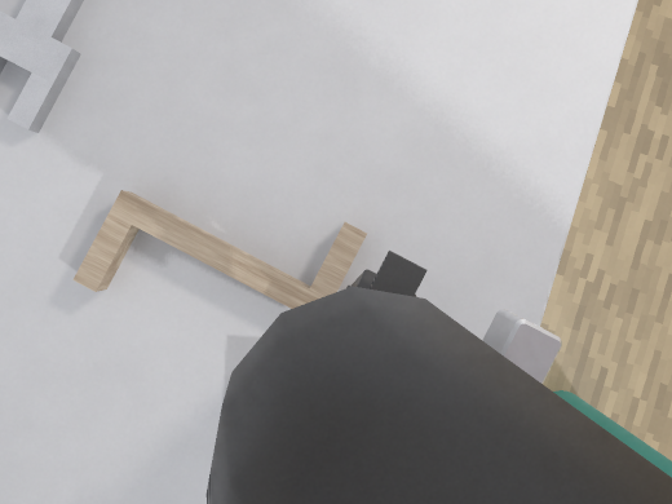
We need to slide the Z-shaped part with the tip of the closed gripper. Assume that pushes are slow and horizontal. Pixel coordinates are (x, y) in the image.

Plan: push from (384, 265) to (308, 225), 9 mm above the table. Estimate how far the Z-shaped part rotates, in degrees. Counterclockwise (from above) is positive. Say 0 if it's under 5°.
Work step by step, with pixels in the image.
In the image, it goes mostly left.
The center of mass is at (223, 256).
The push's line passes above the center of mass.
Pushing left, above the center of mass, turns it counterclockwise.
Answer: 11
